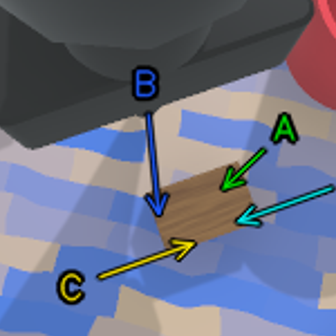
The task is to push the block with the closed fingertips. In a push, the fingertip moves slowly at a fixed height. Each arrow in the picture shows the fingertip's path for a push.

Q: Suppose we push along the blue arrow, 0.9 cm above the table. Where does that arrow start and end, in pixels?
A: From [148, 114] to [158, 213]

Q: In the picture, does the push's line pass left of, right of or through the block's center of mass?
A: Left of it

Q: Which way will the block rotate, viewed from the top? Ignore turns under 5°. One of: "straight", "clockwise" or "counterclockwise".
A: counterclockwise
